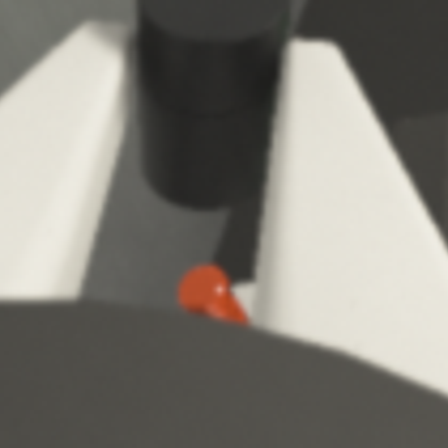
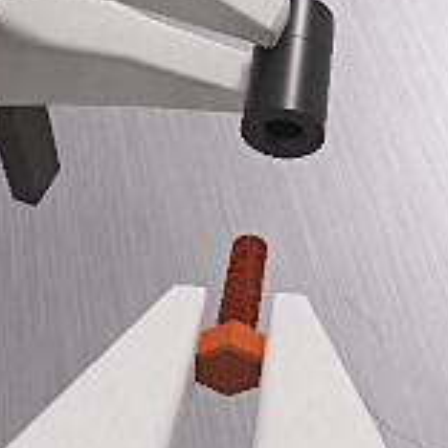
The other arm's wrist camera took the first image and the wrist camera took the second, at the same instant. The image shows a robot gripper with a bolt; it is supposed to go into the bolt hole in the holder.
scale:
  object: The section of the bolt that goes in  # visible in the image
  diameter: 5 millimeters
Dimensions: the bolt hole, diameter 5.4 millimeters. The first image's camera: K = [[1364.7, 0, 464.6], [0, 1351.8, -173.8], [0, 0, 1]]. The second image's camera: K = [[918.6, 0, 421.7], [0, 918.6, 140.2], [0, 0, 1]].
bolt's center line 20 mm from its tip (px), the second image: (232,353)
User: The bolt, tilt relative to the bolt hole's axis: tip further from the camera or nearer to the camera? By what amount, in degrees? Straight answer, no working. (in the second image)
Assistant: further, 21°
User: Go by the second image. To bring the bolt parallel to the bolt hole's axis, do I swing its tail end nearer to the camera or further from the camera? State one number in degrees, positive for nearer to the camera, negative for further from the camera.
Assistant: -21
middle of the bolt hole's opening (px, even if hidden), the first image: (208,151)
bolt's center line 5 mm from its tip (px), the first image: (216,311)
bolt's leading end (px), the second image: (250,247)
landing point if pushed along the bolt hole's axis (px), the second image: (265,132)
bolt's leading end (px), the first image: (200,286)
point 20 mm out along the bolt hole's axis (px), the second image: (268,249)
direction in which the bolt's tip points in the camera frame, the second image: [-0.05, -0.54, 0.84]
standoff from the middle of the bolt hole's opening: 19.9 mm
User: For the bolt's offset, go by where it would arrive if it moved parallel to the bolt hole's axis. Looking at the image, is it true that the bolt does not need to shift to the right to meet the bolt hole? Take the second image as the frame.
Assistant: No
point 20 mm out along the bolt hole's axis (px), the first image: (204,264)
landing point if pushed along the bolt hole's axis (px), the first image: (203,175)
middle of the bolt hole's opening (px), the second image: (282,134)
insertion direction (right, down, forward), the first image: [0.14, -0.74, -0.66]
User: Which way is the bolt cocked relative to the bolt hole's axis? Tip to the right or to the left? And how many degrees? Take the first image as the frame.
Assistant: left, 21°
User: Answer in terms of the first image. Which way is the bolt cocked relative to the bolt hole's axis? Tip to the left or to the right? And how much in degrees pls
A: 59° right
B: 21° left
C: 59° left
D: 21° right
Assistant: B
